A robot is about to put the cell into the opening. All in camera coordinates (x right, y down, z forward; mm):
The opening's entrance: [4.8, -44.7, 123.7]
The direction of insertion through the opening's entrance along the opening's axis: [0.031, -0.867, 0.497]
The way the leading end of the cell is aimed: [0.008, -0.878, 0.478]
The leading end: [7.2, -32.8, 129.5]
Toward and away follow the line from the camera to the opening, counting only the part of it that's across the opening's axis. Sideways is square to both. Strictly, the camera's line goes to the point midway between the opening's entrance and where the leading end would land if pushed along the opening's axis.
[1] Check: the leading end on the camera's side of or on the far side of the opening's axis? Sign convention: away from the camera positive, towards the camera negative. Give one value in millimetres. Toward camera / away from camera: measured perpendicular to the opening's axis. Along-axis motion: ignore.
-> +11

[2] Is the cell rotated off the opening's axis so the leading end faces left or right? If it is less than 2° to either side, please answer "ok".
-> ok

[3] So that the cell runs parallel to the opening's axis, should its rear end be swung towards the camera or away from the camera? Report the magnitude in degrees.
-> towards, 1°

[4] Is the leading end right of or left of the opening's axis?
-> right
